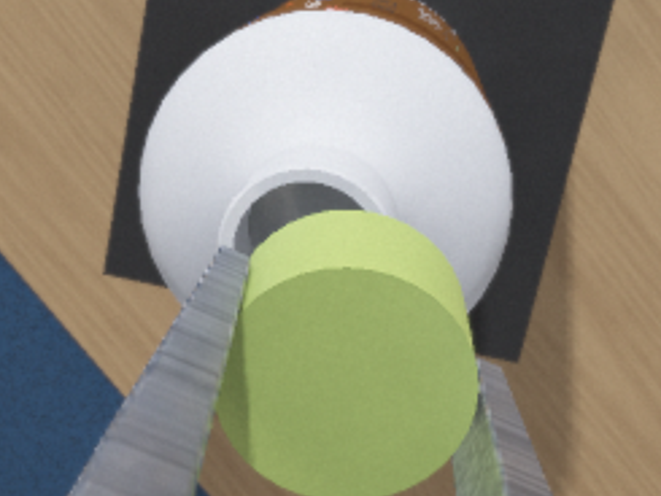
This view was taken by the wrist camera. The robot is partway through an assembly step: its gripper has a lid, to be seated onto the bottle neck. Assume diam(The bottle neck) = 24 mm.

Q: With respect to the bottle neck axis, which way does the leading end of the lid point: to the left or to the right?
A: Left

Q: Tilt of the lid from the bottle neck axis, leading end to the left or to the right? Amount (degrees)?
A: 4 deg left

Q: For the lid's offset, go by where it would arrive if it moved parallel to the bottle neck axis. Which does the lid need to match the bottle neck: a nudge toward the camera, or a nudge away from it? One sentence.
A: It needs a nudge toward the camera.

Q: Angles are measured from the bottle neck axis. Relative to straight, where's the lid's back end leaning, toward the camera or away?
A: It's leaning away from the camera.

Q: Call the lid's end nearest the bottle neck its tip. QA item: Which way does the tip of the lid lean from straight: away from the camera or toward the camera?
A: The tip leans 6° toward the camera.
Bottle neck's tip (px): [306, 254]
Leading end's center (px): [348, 318]
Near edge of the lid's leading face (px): [377, 212]
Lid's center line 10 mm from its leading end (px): [346, 357]
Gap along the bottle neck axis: 0.0159 m
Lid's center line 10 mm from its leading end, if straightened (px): [342, 348]
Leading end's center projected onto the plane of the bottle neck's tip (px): [355, 279]
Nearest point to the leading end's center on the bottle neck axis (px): [293, 291]
